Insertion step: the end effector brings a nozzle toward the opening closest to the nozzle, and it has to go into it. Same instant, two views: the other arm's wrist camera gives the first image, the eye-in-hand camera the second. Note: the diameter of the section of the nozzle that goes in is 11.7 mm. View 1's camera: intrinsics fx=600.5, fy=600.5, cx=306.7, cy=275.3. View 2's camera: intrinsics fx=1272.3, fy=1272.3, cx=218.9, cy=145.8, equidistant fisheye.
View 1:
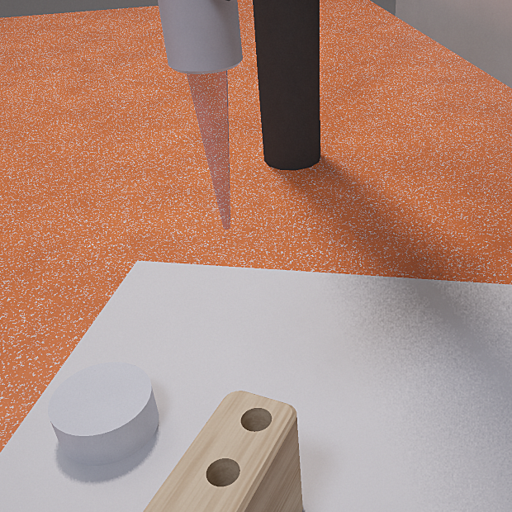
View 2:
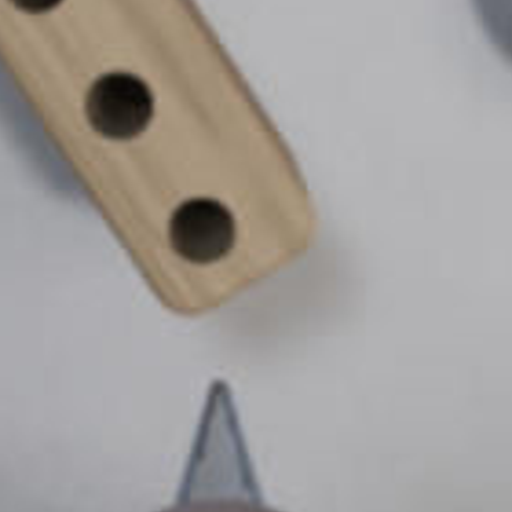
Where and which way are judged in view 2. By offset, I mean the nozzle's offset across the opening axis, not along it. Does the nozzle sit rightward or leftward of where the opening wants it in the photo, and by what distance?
Rightward, 3.2 mm

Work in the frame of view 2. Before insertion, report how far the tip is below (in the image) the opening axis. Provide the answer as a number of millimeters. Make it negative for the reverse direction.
-0.7
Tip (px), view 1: (227, 227)
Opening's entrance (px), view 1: (256, 419)
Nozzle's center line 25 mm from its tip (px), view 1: (217, 155)
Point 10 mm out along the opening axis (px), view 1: (254, 402)
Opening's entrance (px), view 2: (202, 230)
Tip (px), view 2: (219, 389)
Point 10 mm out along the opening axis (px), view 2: (201, 243)
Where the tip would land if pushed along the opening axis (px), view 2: (219, 227)
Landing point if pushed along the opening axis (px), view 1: (251, 415)
